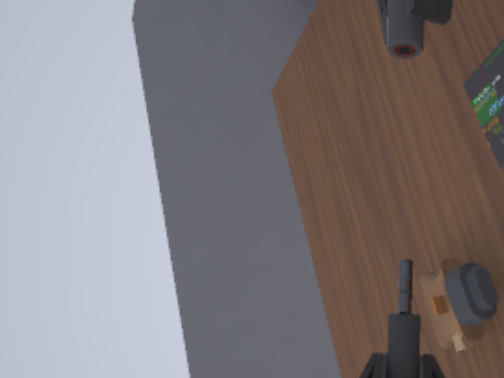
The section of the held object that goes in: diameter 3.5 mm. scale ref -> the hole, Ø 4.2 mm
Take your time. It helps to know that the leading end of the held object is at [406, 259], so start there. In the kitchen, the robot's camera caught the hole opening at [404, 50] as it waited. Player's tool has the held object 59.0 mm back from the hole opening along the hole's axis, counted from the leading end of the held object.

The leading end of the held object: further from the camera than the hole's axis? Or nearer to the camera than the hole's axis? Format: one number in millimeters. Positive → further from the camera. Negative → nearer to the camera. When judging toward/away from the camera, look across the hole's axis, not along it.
-5.7
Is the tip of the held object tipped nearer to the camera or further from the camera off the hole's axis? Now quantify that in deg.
further, 1°
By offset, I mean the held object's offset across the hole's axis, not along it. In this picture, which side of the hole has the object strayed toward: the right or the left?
It has strayed toward the right.
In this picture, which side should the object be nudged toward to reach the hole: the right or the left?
It should be nudged toward the left.
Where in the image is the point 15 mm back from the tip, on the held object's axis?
[404, 318]
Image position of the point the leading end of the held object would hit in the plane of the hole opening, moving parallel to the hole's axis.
[408, 39]
